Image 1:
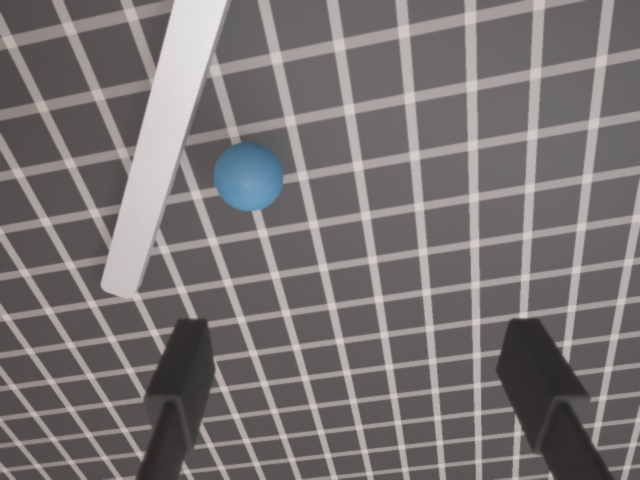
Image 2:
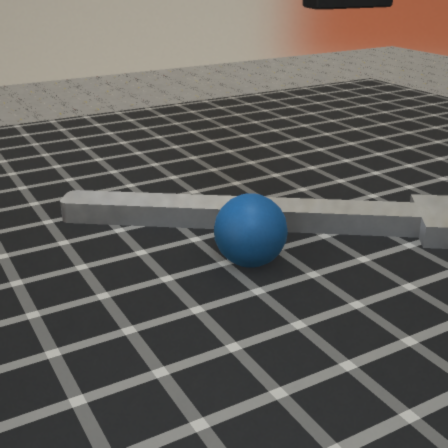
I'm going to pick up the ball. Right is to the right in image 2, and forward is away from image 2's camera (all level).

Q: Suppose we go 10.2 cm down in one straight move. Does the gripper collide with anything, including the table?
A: Yes.
